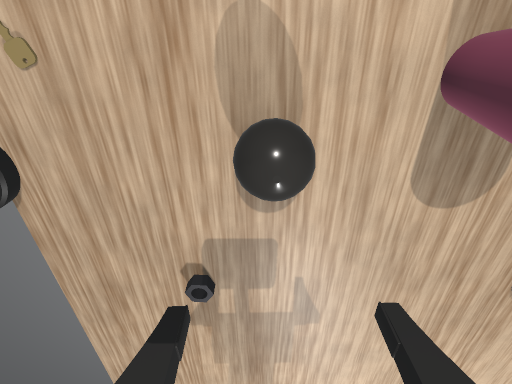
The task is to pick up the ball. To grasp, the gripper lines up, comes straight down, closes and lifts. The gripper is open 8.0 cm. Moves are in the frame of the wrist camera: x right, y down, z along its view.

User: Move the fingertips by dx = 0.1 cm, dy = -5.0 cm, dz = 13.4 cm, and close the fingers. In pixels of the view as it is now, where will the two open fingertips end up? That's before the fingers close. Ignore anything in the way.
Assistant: (226, 193) and (312, 191)

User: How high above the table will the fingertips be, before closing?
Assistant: 3.4 cm

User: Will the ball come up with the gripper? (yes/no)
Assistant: no

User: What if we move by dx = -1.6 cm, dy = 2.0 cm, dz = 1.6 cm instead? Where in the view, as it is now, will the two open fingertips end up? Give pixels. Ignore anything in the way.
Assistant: (163, 339) and (328, 336)

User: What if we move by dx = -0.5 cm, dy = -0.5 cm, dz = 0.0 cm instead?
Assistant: (178, 299) and (365, 296)
